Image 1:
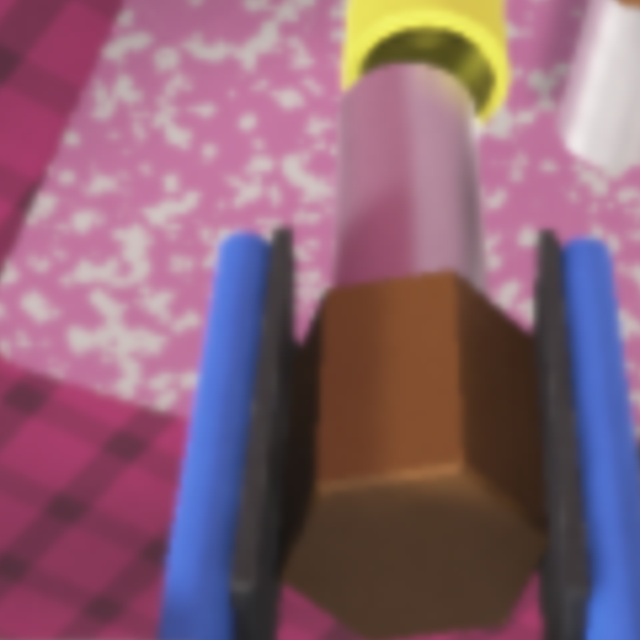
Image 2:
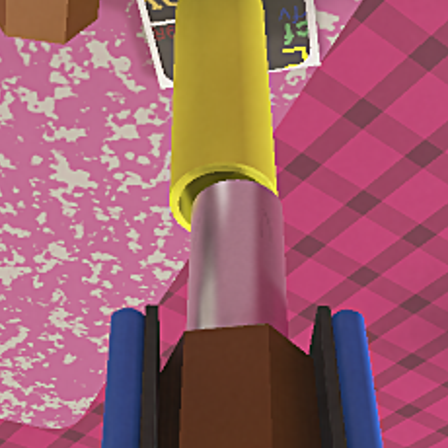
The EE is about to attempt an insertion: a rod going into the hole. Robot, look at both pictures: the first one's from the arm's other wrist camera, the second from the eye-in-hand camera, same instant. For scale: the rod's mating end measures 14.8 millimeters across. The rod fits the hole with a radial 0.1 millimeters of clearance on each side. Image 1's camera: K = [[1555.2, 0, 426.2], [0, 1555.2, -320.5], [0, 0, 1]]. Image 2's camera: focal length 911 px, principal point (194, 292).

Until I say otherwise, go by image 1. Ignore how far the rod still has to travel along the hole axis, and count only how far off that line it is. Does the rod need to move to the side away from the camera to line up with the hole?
No
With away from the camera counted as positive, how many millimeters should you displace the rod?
-1.9 mm
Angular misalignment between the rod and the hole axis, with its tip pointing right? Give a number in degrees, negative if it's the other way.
-1.4
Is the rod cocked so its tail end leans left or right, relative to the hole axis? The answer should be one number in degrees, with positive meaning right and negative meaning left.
+1.4
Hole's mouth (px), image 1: (425, 80)
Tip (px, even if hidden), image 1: (406, 111)
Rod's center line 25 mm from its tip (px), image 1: (409, 296)
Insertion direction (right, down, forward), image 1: [0.00, -0.44, 0.90]
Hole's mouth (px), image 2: (223, 204)
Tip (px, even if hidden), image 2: (236, 208)
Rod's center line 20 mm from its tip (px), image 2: (237, 304)
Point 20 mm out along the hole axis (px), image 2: (225, 297)
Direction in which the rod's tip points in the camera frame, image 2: [0.03, -0.77, 0.64]
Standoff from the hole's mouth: 2.8 mm
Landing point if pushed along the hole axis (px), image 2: (236, 196)
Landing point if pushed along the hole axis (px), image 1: (406, 93)
